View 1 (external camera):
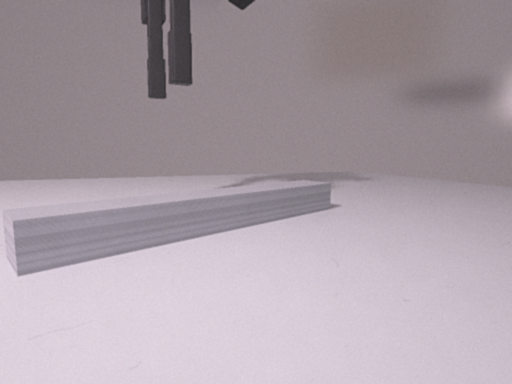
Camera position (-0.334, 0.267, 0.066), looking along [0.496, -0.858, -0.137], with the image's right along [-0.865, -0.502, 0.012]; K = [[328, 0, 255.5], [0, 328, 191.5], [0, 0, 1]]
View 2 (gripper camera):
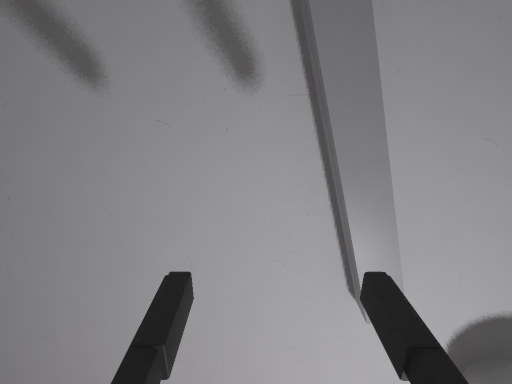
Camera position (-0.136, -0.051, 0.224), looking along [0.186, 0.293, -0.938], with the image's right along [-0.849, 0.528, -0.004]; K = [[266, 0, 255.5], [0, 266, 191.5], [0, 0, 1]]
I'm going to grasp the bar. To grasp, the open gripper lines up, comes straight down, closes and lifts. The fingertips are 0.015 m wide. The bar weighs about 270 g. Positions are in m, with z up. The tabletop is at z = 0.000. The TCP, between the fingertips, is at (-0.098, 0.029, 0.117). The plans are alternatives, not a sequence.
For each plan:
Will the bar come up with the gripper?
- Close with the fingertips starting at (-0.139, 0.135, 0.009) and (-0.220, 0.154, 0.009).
No
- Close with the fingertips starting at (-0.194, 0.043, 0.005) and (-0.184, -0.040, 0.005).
No
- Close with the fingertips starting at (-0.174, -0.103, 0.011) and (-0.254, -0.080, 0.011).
No
